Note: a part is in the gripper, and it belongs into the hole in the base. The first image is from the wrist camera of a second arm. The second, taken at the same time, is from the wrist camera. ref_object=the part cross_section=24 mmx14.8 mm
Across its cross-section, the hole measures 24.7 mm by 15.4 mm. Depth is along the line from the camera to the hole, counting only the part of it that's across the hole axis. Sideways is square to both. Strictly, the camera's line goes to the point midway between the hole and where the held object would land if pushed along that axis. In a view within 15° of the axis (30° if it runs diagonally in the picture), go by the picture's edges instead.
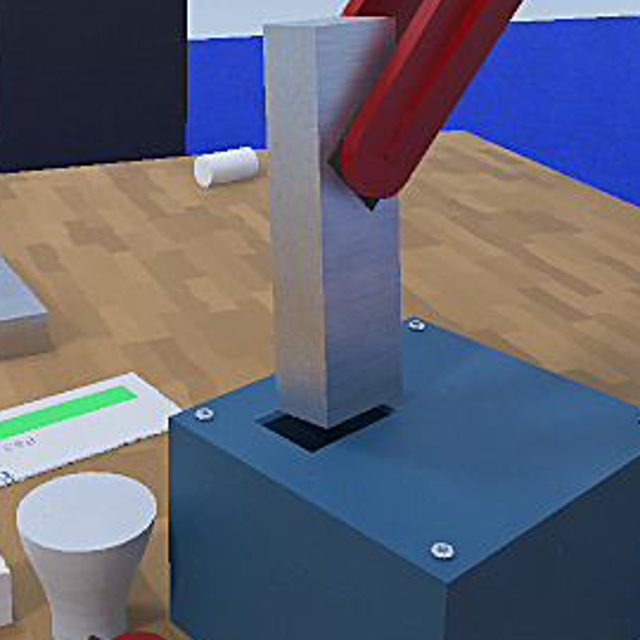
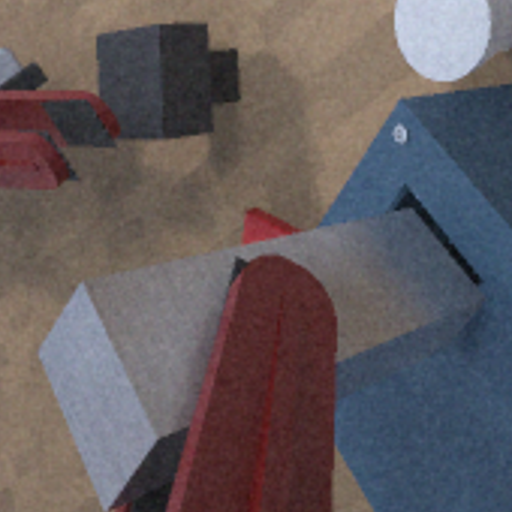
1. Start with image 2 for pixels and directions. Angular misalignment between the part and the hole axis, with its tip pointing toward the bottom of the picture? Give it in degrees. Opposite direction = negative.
1

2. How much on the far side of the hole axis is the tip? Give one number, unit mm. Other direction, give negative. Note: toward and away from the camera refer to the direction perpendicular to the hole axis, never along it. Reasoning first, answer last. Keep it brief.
Image 2: tip at x=428, y=275, hole at x=423, y=257
Image 1: tip at x=340, y=402, hole at x=326, y=415
Let g be the gap along the axis, d the offset away from image 2's camera, and s the offset downward in image 2
s ≈ 3.7 mm
In image 2 it looks 0.2 mm out along the axis: 0.66 g + 0.75 d - 0.01 s = 0.2
In image 1 it looks 3.1 mm out along the axis: 0.88 g - 0.44 d + 0.18 s = 3.1
Solving: g = 2.0 mm, d = -1.5 mm
Answer: -1.5

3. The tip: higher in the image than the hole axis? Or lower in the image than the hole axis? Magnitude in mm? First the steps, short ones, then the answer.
Tip at x=428, y=275, hole at x=423, y=257
Gap along the axis ≈ 2.0 mm
Pushed straight in, it lands at x=434, y=273
Its miss has a component of 18.8 px toward the bottom of the picture
Scale that way ≈ 5.04 px/mm
Offset = 18.8 / 5.04 = 3.7 mm
Answer: Lower, 3.7 mm

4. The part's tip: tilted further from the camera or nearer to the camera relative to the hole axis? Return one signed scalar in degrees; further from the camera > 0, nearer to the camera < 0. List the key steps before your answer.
Tip at x=428, y=275
50 mm back along its center line: x=263, y=333
If it were straight, that would be at x=245, y=348
The difference has a component of 19.3 px nearer to the camera
At about 3.75 px/mm, that's 19.3 / 3.75 = 5.1 mm
Its back end leans asin(5.1 / 50) = 6° that way, so its tip points further from the camera
Answer: 6
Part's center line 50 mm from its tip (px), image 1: x=334, y=177
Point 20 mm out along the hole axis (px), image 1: x=329, y=330
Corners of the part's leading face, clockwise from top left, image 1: x=277, y=409, x=352, y=377, x=402, y=394, x=327, y=428
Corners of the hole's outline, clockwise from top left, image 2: x=405, y=189, x=478, y=281, x=441, y=329, x=373, y=236
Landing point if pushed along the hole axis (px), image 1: x=340, y=410

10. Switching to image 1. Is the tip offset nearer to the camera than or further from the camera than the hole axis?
Further

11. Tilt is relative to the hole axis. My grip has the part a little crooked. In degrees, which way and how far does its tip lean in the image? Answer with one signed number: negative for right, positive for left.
-4°

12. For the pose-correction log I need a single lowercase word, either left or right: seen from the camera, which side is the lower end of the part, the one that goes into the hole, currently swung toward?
right
